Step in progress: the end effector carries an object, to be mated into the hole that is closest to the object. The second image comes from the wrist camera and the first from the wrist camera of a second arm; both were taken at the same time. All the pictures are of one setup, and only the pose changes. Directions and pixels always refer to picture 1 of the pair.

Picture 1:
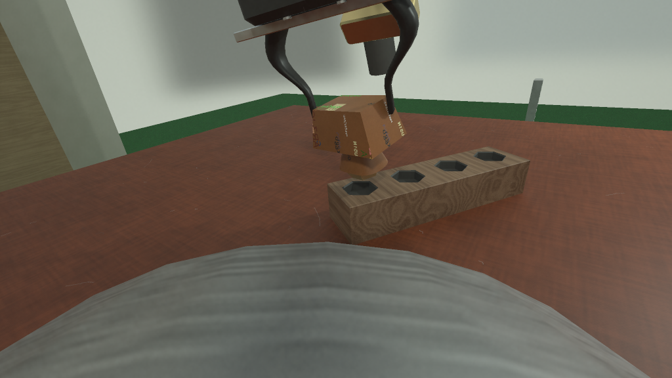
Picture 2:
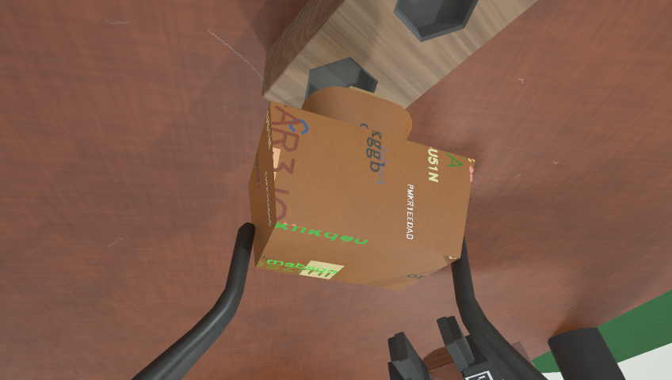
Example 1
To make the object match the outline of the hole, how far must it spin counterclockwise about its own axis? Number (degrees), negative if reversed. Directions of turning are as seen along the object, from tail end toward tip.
-23.4
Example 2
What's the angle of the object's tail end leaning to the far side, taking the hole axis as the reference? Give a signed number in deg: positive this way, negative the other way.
-5.1
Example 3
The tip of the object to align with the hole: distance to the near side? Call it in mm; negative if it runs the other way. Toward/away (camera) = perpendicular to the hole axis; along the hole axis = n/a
-0.2
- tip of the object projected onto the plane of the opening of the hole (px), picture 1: (365, 187)

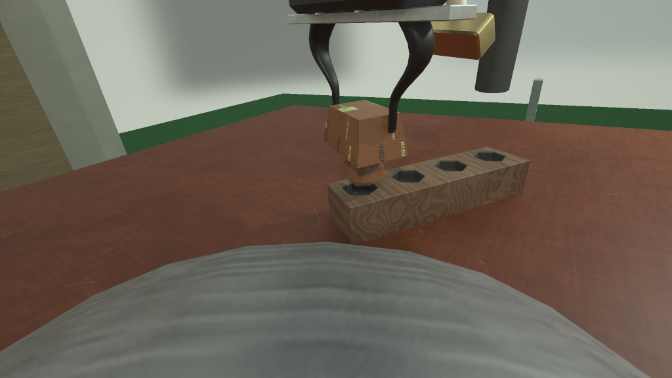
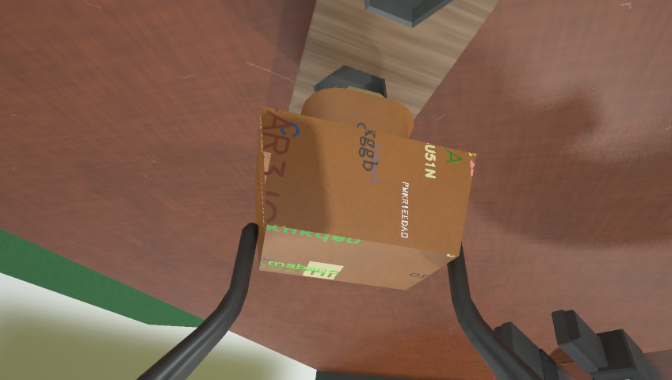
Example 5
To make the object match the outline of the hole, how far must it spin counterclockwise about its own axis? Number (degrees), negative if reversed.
-3.4
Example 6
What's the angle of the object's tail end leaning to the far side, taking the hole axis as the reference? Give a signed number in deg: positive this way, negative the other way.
-2.9
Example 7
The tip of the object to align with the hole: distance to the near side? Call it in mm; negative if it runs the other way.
-0.6
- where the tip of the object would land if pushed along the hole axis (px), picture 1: (363, 187)
